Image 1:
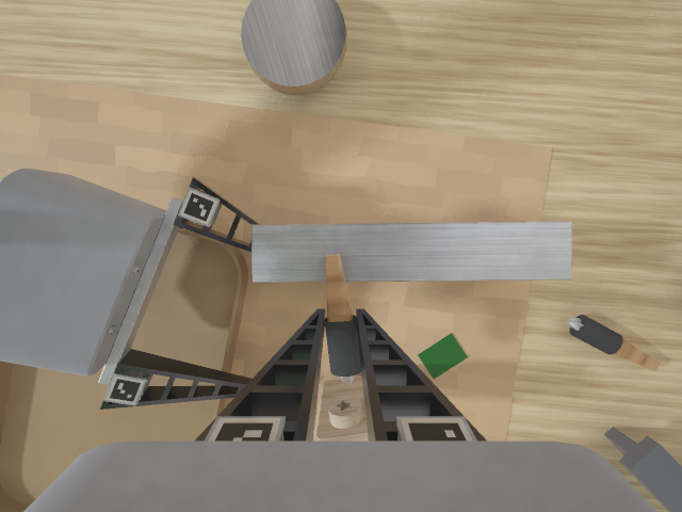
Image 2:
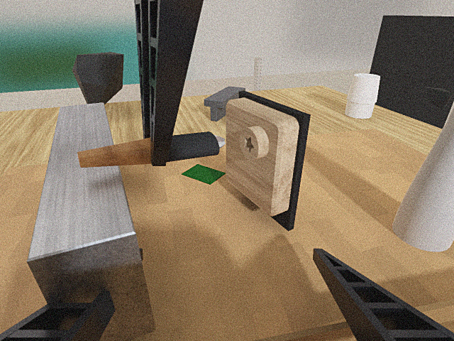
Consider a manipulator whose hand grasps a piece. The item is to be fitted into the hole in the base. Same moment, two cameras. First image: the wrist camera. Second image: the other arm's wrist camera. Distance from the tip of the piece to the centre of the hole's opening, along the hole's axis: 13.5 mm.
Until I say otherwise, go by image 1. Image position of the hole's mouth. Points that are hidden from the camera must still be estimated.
(344, 404)
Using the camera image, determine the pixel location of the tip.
(347, 382)
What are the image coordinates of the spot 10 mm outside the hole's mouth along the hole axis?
(341, 387)
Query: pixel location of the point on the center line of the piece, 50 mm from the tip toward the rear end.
(337, 291)
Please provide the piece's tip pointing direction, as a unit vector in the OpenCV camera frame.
[0.11, 0.99, 0.12]
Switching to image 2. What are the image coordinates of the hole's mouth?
(248, 144)
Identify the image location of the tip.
(223, 141)
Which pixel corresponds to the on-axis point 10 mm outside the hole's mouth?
(233, 148)
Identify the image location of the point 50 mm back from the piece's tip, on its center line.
(126, 153)
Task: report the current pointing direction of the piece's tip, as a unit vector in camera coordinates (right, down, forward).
[0.87, -0.17, 0.47]
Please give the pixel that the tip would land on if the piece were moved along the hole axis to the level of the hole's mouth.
(244, 136)
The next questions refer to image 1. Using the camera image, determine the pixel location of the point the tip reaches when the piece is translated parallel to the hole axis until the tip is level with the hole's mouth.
(351, 407)
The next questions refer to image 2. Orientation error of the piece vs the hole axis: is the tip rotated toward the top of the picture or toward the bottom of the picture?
Down
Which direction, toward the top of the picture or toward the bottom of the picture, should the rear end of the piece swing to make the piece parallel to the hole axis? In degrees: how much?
Down, 5 deg
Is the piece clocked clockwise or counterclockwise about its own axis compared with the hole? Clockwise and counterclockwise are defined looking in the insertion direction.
Clockwise
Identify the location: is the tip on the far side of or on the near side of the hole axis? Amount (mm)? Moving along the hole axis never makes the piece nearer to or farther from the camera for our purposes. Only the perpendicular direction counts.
Far side, 2 mm
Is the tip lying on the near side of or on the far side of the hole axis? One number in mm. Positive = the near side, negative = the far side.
-2
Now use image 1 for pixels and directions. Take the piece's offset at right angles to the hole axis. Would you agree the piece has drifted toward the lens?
Yes
